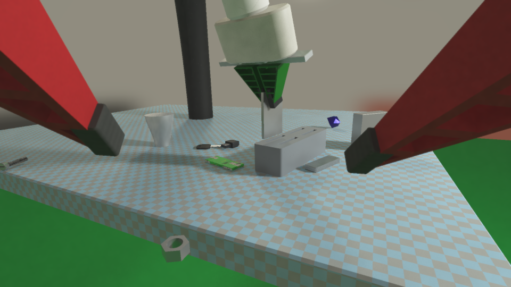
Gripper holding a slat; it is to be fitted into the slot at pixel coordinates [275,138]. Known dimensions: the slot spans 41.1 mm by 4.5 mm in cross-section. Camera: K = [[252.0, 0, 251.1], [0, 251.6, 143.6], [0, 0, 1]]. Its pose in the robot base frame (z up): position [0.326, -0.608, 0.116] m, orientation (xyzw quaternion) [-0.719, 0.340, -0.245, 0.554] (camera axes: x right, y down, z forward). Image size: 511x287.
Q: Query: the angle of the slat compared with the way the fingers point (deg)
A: 23.7°

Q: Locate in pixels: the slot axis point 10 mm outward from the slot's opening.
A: (275, 130)

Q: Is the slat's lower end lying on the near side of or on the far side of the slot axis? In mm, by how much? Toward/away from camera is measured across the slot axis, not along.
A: Can't tell exactly from this view: probably between 18 mm to the near side and 4 mm to the far side. A closer look or another angle would help.

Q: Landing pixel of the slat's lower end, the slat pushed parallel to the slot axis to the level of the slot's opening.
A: (272, 139)

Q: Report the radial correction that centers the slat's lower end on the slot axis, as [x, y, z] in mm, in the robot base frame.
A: [7.4, 0.5, 0.0]

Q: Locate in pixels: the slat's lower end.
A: (272, 135)

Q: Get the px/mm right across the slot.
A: 0.8

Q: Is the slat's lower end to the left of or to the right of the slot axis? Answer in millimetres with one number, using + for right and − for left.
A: -4

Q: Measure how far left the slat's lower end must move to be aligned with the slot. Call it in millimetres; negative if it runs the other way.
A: -4

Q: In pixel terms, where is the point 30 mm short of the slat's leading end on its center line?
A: (272, 112)

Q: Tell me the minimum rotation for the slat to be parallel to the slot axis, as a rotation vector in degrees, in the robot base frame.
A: [0, 0, 0]

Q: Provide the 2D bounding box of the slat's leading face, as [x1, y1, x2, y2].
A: [261, 132, 282, 139]

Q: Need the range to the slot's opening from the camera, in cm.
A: 32.8 cm

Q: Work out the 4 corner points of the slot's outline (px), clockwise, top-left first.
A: (264, 141), (282, 135), (285, 135), (267, 142)

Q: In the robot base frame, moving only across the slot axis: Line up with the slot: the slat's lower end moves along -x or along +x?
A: +x
